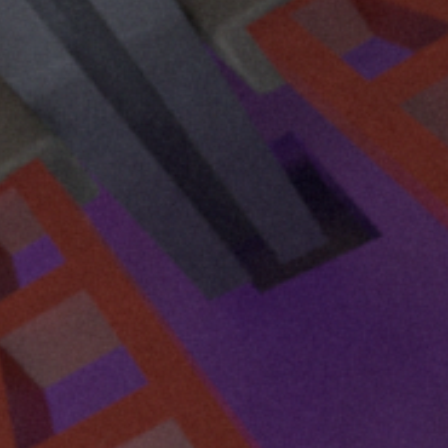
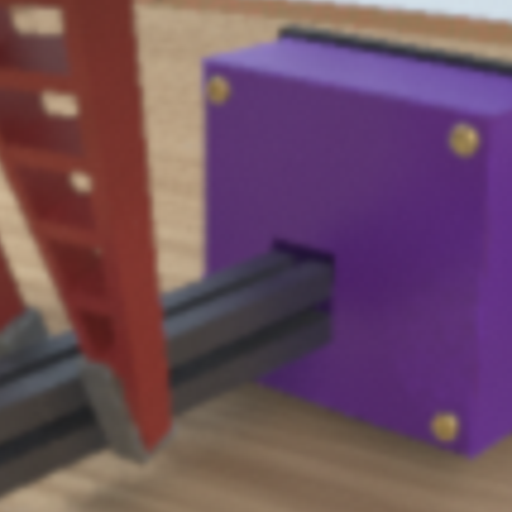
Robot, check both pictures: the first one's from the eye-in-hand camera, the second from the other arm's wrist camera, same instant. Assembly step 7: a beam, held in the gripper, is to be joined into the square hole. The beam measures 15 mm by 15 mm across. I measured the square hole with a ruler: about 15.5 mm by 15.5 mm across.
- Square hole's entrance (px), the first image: (276, 210)
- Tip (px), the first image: (225, 218)
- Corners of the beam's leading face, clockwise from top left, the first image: (132, 197), (241, 138), (328, 241), (209, 301)
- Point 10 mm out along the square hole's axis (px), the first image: (259, 186)
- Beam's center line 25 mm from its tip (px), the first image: (175, 153)
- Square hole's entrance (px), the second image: (301, 282)
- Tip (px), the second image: (301, 296)
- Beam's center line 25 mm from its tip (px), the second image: (215, 333)
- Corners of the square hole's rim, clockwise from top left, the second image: (271, 236), (334, 253), (332, 329), (270, 309)
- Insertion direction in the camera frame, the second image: [0.73, -0.26, 0.63]
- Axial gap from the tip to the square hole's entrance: 7.2 mm
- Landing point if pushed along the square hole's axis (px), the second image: (324, 286)
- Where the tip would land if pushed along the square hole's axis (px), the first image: (238, 234)
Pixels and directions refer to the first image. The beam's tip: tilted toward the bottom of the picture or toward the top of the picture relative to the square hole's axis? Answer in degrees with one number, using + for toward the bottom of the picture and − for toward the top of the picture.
0
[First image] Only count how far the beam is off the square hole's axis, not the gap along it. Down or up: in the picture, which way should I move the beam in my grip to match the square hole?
up
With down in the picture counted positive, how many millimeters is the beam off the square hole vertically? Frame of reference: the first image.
1.9 mm
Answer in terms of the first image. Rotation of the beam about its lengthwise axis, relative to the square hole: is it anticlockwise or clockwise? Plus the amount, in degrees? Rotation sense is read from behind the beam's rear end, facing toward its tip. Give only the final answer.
1 degree anticlockwise
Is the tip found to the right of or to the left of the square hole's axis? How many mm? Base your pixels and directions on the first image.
5.1 mm left
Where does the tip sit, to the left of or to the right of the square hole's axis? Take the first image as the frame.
Left
